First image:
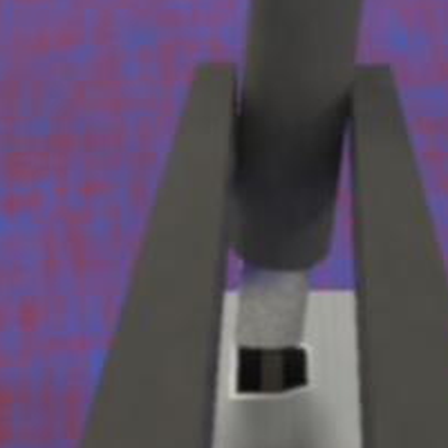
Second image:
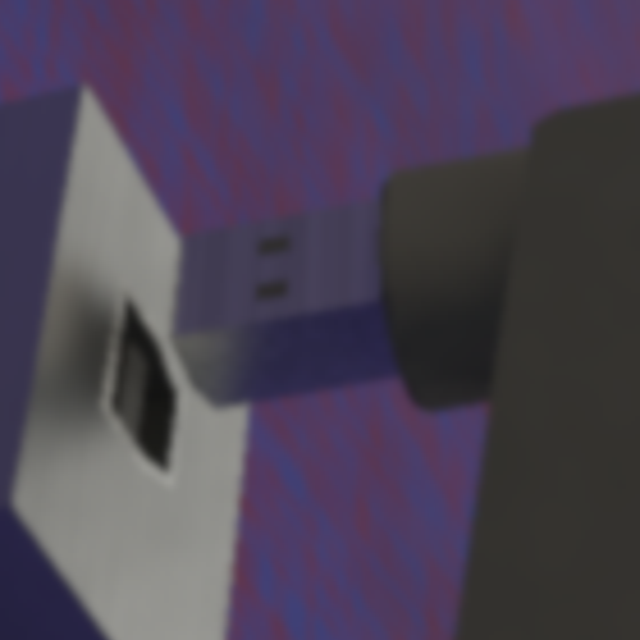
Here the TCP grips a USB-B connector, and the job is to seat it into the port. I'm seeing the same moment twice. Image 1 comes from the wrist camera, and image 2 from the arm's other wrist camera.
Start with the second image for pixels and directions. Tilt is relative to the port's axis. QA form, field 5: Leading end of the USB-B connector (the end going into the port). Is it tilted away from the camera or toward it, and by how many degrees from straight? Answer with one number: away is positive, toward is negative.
-5°

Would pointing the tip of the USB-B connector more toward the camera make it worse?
Yes

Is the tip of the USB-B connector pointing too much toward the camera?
Yes

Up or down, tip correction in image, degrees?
Down 2°

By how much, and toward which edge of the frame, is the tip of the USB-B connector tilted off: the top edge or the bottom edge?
2° toward the top edge

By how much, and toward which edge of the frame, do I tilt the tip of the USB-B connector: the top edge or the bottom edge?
2° toward the bottom edge

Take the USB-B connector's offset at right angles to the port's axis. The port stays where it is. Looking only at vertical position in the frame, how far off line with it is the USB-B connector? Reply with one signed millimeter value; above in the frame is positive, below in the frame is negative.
+3 mm

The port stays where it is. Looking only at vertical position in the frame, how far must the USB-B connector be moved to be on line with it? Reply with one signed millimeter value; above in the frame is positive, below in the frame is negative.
-3 mm

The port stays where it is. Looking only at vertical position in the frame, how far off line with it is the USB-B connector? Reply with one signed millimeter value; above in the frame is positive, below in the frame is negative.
+3 mm

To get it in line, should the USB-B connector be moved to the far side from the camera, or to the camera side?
To the camera side, 2 mm.

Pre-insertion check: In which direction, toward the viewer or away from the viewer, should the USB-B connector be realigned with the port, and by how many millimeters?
Toward the viewer, 2 mm

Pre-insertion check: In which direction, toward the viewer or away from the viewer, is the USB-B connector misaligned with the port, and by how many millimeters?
Away from the viewer, 2 mm
